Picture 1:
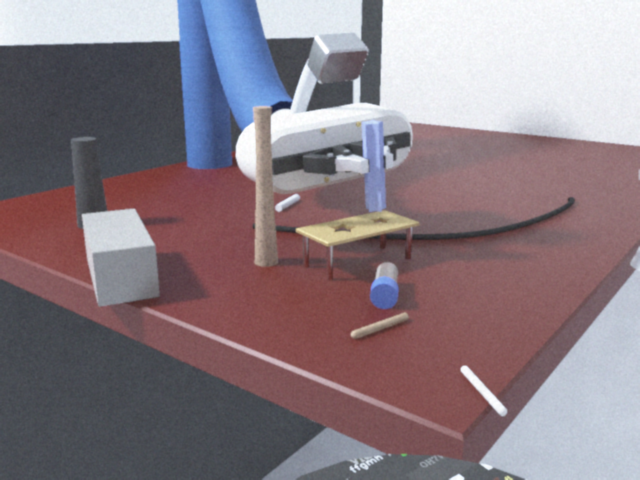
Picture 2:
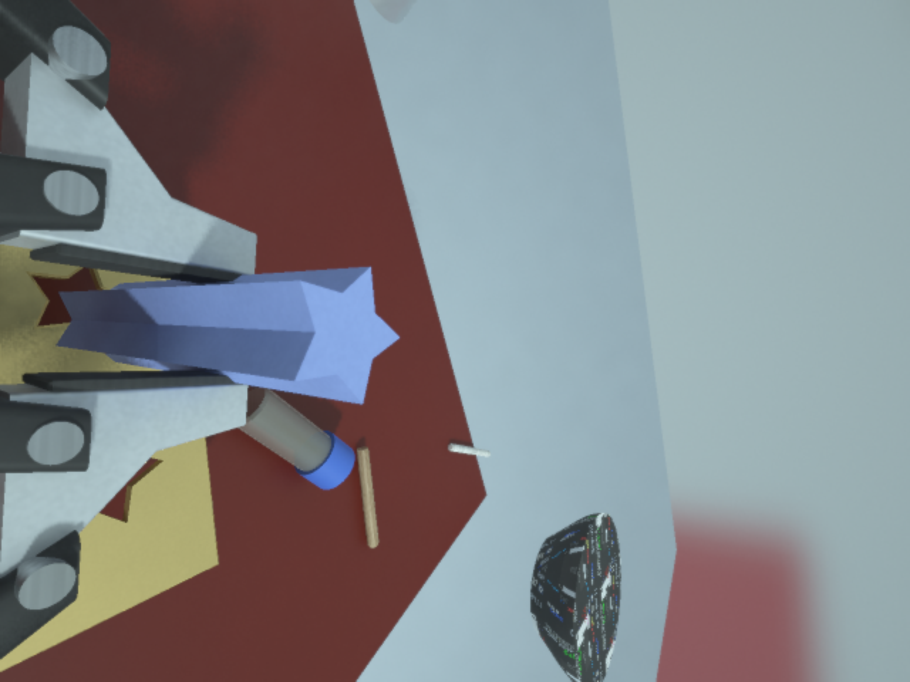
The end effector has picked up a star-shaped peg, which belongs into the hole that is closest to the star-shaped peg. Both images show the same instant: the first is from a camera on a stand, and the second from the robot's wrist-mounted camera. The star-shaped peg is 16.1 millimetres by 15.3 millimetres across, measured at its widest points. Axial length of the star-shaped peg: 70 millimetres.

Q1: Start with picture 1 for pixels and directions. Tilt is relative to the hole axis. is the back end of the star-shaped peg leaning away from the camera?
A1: no
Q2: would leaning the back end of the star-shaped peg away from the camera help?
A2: yes
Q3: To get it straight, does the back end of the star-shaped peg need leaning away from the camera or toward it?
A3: Away from the camera
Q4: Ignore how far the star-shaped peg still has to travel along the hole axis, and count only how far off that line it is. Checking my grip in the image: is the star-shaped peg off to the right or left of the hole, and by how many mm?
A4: Left, 3.8 mm
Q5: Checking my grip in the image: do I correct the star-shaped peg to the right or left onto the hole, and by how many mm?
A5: Right, 3.8 mm
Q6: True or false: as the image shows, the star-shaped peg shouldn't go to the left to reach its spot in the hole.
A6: True
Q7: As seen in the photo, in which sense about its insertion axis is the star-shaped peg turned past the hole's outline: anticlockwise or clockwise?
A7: clockwise
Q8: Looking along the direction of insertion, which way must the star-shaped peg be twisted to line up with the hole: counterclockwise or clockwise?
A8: counterclockwise
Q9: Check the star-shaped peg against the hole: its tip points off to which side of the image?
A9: Right
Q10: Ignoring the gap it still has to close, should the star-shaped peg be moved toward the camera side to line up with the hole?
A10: No
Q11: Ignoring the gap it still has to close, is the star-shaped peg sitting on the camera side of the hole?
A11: Yes
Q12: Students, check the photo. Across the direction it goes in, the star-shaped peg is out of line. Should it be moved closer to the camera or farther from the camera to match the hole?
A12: Farther
